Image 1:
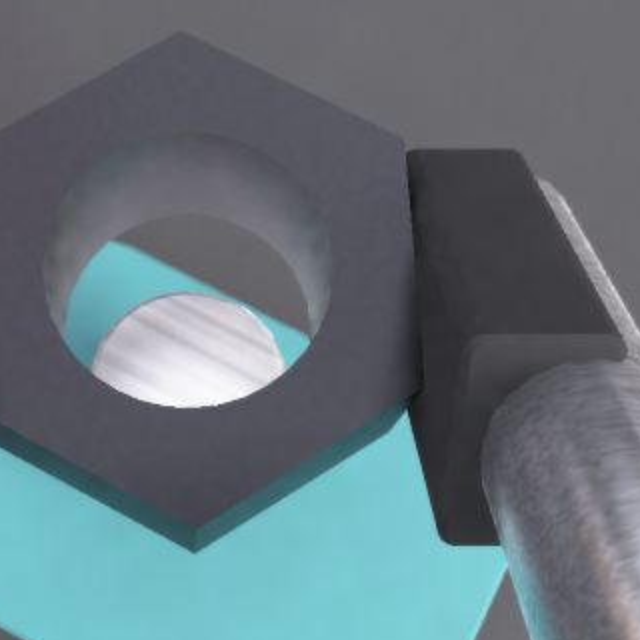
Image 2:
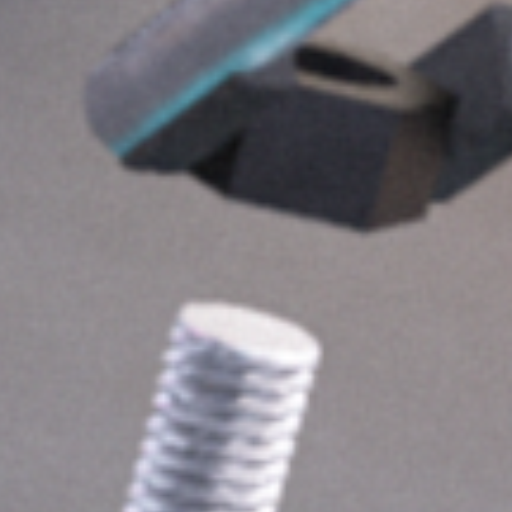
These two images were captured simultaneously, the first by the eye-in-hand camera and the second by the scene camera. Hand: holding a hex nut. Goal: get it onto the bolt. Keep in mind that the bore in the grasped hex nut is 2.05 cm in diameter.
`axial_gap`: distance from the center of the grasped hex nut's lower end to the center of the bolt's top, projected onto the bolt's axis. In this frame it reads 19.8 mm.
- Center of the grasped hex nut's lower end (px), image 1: [187, 329]
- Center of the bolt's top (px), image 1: [187, 382]
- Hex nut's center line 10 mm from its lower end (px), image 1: [187, 294]
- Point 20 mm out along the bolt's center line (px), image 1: [186, 328]
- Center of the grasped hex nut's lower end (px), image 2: [288, 187]
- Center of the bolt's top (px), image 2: [249, 329]
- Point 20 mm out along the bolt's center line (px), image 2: [288, 185]
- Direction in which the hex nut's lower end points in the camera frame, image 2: [-0.25, 0.92, 0.31]
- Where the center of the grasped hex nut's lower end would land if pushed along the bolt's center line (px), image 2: [250, 329]
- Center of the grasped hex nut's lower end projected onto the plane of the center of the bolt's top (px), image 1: [188, 382]

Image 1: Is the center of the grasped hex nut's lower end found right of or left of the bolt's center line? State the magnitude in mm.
0.2 mm right
